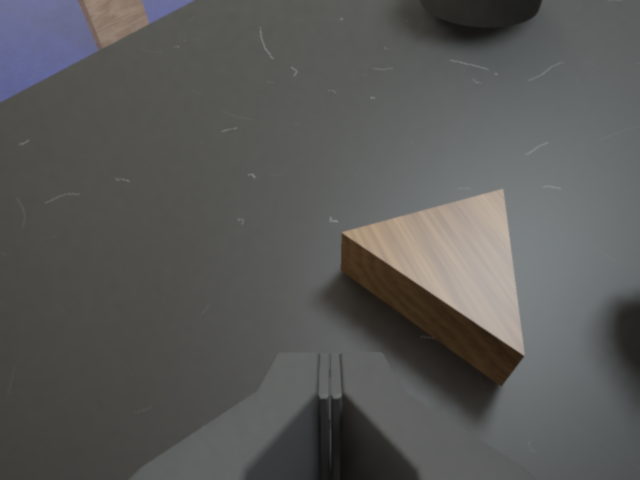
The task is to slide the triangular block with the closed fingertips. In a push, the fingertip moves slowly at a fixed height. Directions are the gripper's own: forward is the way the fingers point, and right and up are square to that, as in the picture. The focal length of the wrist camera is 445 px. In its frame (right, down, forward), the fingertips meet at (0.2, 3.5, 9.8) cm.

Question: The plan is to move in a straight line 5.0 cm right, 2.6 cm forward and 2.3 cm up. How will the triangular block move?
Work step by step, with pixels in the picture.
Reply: The push goes from (330, 400) to (516, 270).
In the picture, it goes mostly right.
The center of mass is at (446, 270). Projected to the push's height, it's at (449, 260).
The push's line passes below the center of mass.
Pushing right, below the center of mass, turns it counterclockwise.
Answer: It slides, and turns counterclockwise by about 50° (seen from above).
